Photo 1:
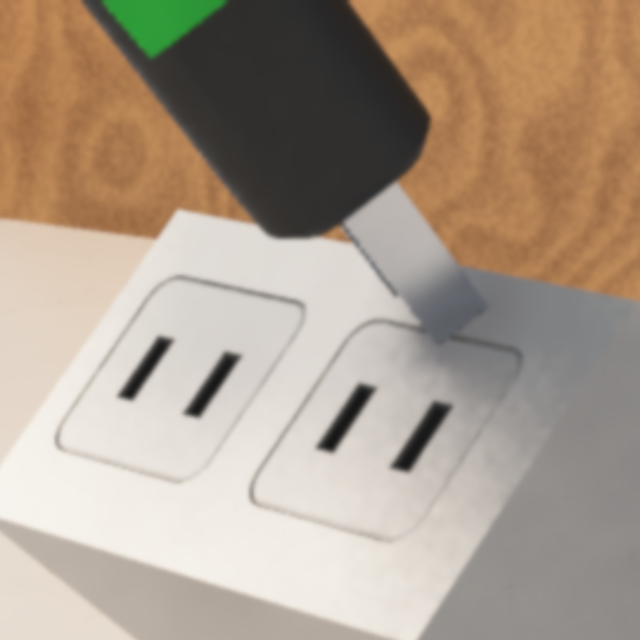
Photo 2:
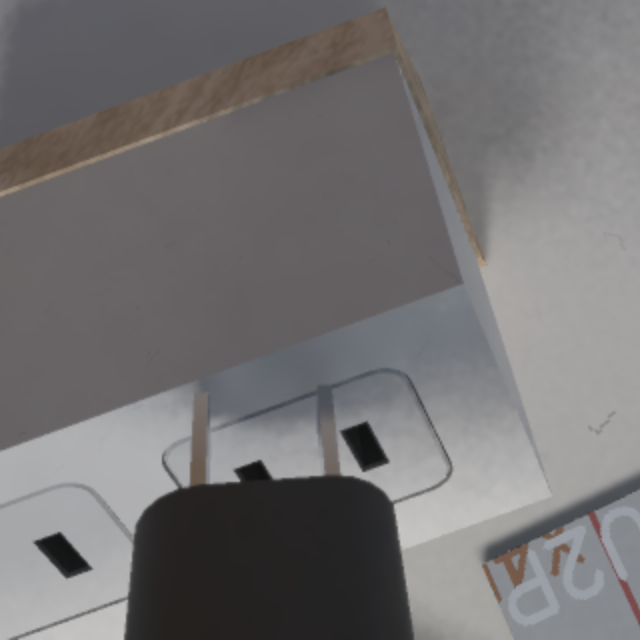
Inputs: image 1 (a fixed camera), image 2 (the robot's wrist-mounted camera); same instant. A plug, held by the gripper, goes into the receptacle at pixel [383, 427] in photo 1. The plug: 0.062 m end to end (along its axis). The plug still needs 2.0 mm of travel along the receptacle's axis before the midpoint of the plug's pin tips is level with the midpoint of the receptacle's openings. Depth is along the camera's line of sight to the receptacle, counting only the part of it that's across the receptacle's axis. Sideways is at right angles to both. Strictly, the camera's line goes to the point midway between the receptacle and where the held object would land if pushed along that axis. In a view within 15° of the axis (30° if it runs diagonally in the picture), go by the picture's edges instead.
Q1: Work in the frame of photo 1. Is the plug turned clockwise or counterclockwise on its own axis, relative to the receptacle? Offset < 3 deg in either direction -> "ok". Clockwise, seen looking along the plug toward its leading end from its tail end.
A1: Clockwise

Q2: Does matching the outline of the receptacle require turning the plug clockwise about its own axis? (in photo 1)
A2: No

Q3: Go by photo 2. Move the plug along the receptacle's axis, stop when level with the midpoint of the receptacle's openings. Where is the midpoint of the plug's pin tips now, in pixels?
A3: (262,395)

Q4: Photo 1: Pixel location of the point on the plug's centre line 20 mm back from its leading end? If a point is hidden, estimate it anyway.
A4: (329,153)

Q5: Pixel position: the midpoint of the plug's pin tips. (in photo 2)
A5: (263,410)

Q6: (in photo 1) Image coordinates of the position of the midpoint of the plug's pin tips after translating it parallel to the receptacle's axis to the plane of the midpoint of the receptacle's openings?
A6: (453,314)

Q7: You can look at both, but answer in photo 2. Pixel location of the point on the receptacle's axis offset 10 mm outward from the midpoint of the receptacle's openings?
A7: (322,541)

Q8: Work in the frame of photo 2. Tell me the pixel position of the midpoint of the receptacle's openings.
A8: (312,466)

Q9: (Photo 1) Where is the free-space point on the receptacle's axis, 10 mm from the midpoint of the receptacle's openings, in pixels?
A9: (317,367)

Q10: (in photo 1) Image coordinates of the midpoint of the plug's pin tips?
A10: (441,302)

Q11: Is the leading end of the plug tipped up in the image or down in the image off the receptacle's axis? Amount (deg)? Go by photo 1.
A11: 8 deg down

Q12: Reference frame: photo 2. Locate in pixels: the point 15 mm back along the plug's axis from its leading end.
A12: (266,516)

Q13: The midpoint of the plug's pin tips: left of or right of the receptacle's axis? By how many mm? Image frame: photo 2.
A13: 5 mm left

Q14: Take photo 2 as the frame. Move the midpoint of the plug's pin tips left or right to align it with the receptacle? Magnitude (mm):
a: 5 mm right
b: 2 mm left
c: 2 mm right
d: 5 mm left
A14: a
